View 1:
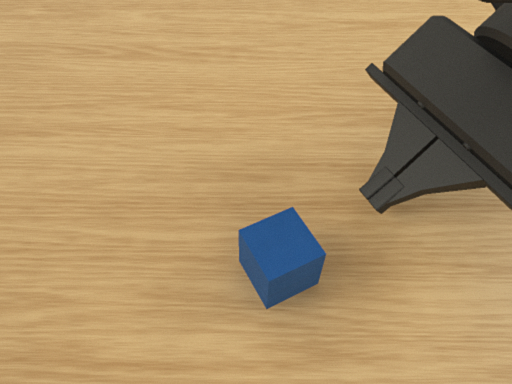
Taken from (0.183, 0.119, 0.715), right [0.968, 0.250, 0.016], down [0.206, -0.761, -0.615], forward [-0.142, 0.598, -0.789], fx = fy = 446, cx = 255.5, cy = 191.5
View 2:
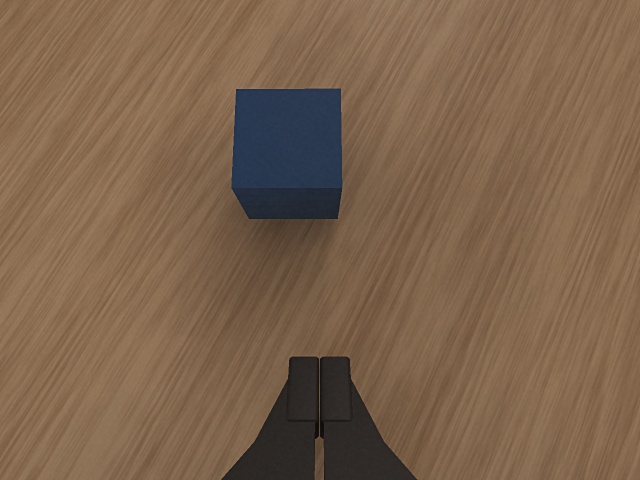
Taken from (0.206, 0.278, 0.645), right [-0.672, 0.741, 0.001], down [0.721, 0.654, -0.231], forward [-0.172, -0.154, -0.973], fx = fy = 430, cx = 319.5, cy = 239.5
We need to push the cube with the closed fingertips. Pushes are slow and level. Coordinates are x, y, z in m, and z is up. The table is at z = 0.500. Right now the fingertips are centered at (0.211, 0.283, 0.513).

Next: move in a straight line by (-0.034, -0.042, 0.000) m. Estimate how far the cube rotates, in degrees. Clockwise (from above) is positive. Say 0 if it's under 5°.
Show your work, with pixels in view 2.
The push goes from (319, 365) to (294, 194).
In view 2, it goes mostly up.
The center of mass is at (291, 159).
The push's line passes through the center of mass.
Pushing up, through the center of mass, slides it with almost no turn.
Answer: 0

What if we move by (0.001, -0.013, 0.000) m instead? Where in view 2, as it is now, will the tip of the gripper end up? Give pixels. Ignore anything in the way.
(285, 337)

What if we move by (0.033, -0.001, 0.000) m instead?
(237, 451)

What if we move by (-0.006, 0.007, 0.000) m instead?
(350, 367)
